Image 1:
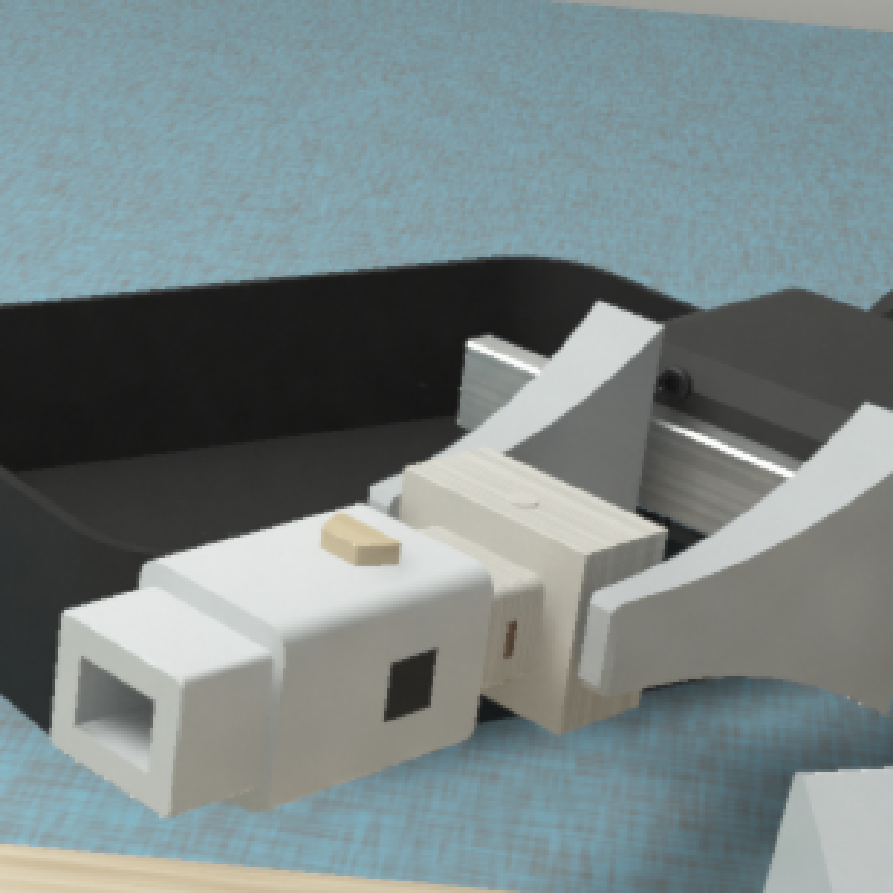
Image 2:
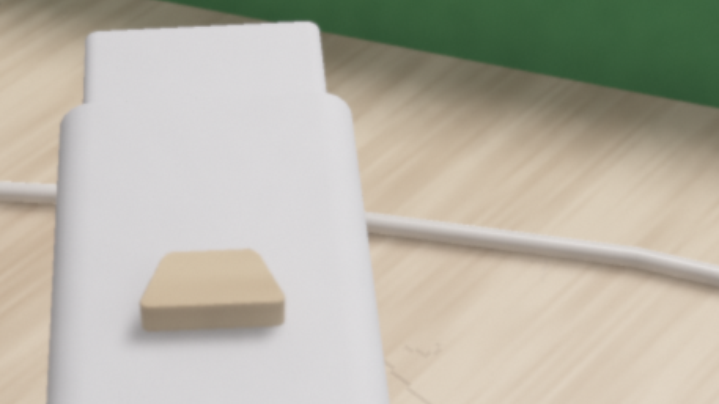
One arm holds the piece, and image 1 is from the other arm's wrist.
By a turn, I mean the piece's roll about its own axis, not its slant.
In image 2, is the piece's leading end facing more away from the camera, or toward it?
Away
